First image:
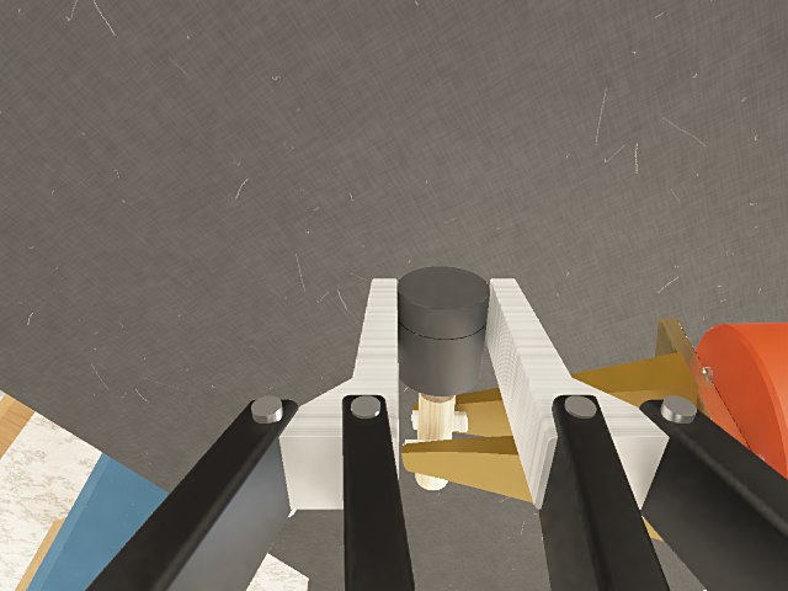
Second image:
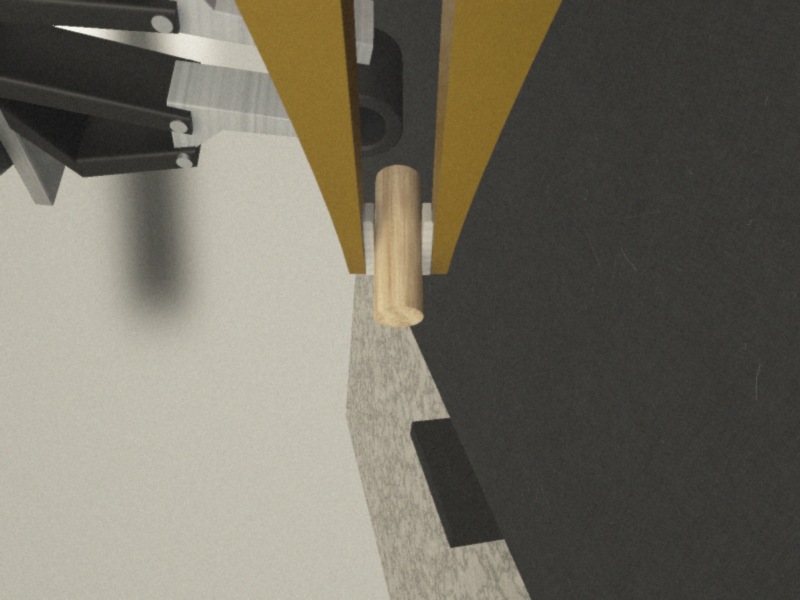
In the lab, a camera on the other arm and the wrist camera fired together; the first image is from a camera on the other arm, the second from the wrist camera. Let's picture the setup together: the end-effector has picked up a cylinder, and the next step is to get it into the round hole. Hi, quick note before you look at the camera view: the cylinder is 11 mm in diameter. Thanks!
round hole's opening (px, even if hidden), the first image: [438, 369]
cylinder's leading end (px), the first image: [437, 390]
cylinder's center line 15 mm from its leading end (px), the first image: [434, 427]
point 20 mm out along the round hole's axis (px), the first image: [435, 425]
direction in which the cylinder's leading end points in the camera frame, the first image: [0.01, -0.87, -0.49]
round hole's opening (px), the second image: [359, 129]
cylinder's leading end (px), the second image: [397, 179]
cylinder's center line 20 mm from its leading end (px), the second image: [398, 248]
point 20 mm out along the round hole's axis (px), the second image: [357, 191]
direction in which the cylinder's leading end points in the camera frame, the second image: [0.00, -0.89, 0.45]
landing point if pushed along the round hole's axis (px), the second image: [397, 132]
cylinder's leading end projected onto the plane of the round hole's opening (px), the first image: [439, 348]

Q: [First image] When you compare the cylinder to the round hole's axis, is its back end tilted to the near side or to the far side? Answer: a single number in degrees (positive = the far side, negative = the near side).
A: 0

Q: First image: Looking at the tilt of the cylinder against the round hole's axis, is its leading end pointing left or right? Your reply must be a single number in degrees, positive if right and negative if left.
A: 0

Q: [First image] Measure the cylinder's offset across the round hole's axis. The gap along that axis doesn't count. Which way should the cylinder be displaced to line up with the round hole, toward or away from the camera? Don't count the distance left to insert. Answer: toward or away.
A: toward

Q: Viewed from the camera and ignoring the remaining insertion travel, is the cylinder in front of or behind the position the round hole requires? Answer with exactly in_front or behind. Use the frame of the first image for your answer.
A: behind
